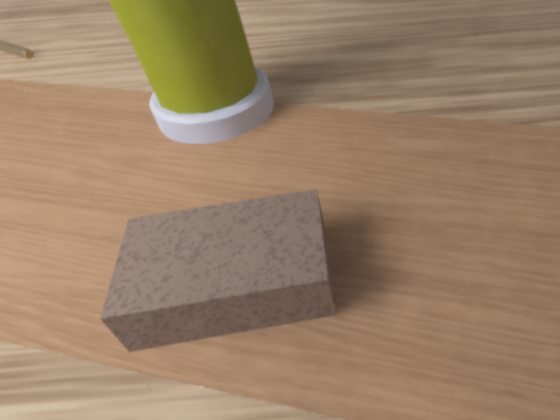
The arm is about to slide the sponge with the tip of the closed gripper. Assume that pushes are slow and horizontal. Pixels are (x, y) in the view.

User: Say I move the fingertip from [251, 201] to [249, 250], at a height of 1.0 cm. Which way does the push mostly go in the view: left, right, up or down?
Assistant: down

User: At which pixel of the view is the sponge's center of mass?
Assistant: [229, 265]

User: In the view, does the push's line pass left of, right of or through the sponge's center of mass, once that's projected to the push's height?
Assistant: Right of it

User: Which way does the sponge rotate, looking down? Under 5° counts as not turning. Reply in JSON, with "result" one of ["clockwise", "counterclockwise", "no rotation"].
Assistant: {"result": "clockwise"}
